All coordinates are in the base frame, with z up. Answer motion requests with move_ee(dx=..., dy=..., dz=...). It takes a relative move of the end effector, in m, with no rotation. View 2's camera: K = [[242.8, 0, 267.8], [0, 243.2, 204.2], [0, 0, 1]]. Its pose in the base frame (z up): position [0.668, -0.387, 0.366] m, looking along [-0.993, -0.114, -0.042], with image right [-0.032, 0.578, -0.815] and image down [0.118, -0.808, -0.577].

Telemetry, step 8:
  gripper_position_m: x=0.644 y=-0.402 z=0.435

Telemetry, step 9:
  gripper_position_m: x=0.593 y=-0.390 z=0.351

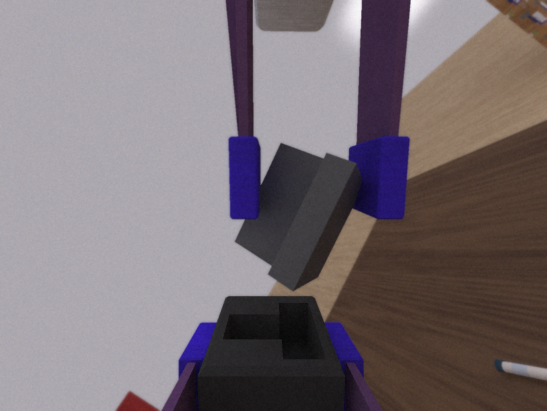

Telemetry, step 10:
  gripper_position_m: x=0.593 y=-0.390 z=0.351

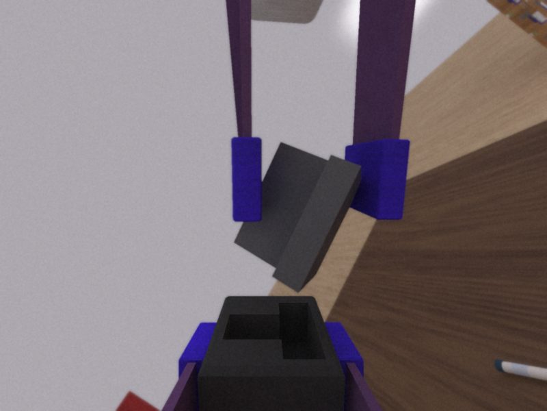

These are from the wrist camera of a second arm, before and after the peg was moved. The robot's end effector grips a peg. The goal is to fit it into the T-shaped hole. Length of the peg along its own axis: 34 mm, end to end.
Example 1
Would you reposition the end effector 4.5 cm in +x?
move_ee(dx=0.045, dy=0.000, dz=0.000)
